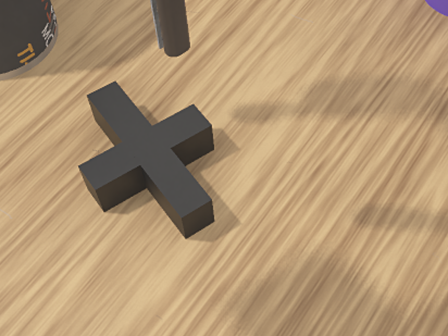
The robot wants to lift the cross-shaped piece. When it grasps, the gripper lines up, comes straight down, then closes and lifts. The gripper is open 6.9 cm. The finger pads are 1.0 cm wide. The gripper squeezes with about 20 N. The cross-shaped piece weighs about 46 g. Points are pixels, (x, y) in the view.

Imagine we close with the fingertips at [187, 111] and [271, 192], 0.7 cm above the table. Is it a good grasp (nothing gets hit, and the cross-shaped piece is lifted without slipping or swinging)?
No
